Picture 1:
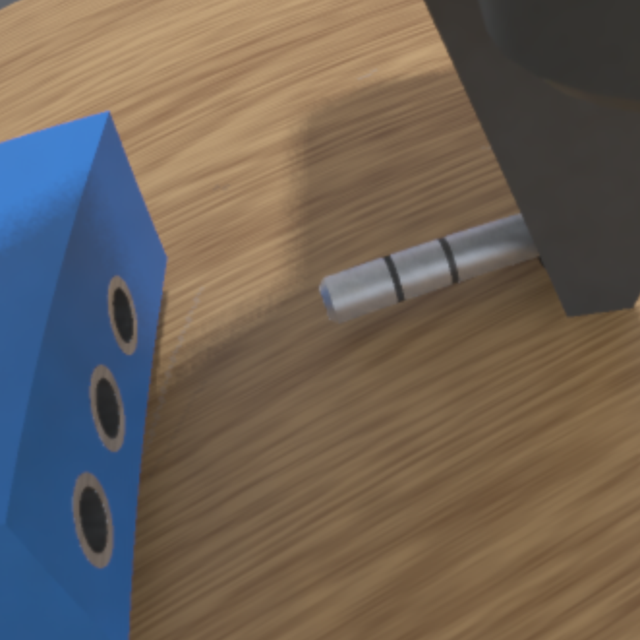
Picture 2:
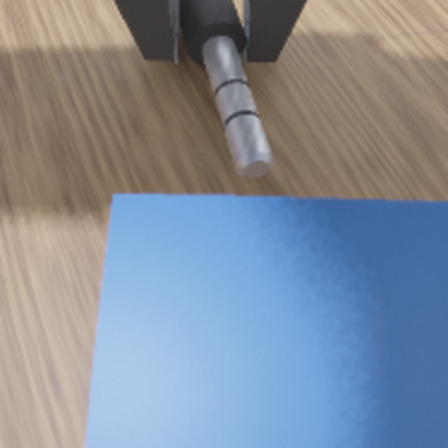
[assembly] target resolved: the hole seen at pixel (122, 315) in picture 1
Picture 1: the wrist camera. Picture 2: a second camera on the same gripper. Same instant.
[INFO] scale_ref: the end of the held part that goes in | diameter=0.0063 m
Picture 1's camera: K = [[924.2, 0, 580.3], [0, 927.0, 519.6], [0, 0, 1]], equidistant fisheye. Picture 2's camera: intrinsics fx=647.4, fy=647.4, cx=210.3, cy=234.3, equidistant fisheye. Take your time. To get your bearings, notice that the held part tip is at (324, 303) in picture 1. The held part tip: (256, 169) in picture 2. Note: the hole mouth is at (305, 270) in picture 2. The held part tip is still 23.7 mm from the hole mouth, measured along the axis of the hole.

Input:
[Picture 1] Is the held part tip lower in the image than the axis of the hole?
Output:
yes

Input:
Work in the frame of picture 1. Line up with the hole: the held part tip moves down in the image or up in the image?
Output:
up

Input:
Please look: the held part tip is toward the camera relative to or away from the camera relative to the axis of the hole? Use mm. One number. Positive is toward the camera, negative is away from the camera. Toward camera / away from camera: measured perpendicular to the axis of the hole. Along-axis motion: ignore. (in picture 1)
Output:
-10.3

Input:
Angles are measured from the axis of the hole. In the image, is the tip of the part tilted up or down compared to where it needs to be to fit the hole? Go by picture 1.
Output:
down

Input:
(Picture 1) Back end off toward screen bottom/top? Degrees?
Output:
Toward screen top, 9°

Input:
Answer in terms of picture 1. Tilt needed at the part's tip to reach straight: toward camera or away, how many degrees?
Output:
Away, 9°

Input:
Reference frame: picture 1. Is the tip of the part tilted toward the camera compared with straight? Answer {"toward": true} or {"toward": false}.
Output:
{"toward": true}
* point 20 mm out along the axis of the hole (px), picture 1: (278, 281)
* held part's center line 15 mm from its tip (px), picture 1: (432, 265)
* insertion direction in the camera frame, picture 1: [-0.98, 0.17, -0.11]
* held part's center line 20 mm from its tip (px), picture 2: (229, 82)
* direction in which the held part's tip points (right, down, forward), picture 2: [0.20, 0.84, -0.51]
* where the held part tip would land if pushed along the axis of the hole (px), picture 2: (258, 303)
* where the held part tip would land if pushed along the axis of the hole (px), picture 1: (153, 338)

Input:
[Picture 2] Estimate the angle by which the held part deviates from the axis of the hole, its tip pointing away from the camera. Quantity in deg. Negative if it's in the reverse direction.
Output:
+3

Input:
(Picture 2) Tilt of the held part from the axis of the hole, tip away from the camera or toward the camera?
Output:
away
